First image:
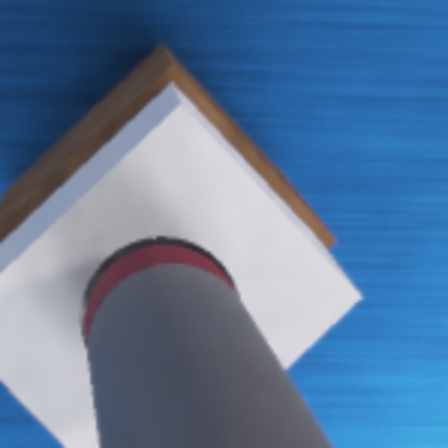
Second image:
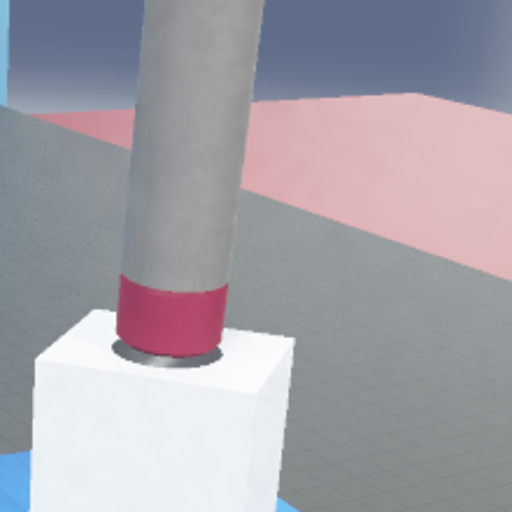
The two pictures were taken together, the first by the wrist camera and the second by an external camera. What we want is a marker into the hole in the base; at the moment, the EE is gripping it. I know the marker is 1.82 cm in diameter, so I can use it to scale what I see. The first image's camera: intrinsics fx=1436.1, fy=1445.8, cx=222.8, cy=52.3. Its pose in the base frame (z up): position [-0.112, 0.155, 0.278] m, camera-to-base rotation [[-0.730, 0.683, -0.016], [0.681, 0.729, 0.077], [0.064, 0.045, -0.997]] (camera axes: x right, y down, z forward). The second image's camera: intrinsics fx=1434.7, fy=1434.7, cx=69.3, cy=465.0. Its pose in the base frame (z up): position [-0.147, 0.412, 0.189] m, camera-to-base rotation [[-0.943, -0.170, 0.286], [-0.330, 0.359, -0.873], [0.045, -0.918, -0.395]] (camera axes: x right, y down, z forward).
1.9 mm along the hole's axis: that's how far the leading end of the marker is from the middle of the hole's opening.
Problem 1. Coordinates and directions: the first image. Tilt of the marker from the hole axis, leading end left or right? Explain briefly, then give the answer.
Leading end at [162, 321]
30 mm back along its center line: [188, 395]
If it were straight, that would be at [168, 394]
The difference has a component of 19.8 px right
At about 10.46 px/mm, that's 19.8 / 10.46 = 1.9 mm
Its tail end leans asin(1.9 / 30) = 4° that way, so its leading end points left
Answer: left
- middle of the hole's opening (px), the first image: [161, 317]
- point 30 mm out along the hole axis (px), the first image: [168, 388]
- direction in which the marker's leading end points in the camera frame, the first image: [-0.13, -0.05, 0.99]
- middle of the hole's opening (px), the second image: [167, 350]
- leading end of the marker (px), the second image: [167, 339]
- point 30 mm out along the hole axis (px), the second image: [180, 175]
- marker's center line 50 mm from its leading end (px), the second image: [200, 39]
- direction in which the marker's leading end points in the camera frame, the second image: [-0.07, 0.89, 0.45]
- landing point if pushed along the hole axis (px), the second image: [167, 350]
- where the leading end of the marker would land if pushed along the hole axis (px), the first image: [161, 317]
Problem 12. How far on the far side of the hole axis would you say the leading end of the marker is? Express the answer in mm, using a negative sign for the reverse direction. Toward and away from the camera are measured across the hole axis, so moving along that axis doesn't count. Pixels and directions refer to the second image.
0.0
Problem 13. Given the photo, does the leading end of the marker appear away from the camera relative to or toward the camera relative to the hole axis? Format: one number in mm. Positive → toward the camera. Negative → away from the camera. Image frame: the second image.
0.0
